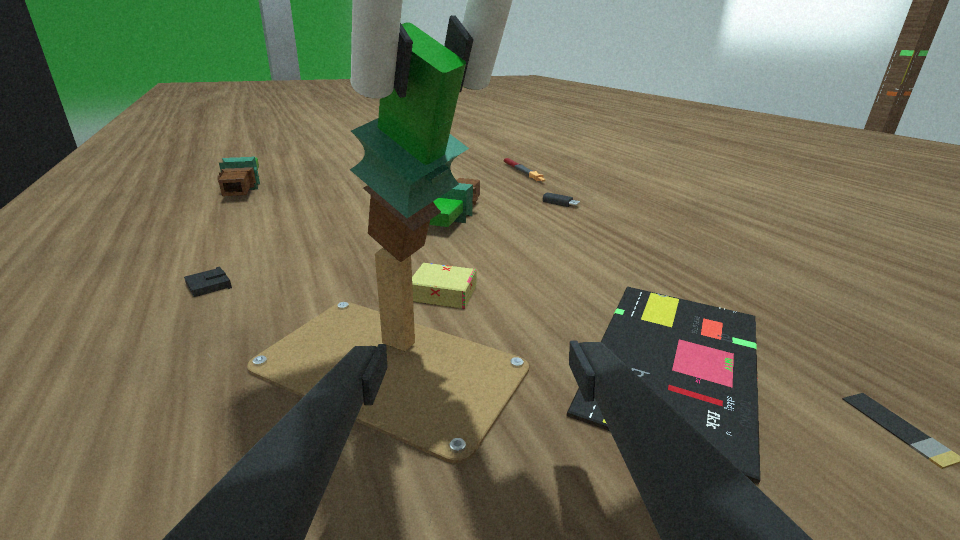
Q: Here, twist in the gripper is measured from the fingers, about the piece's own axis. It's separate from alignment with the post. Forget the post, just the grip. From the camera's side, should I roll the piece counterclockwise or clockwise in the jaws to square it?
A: clockwise
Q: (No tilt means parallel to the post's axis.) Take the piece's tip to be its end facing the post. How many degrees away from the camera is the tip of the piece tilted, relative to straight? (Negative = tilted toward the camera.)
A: 29°
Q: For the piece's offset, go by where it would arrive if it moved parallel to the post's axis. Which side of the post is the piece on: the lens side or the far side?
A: the lens side
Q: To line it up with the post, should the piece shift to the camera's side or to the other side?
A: the other side
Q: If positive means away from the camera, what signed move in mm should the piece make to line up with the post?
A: +2.5 mm
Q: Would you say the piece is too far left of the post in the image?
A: No
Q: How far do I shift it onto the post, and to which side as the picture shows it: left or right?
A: 1.7 mm to the left
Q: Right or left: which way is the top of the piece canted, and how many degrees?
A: Right, 7 degrees
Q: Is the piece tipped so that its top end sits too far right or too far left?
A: right
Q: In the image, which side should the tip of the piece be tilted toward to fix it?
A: Right
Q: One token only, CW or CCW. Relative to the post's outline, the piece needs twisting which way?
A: CCW
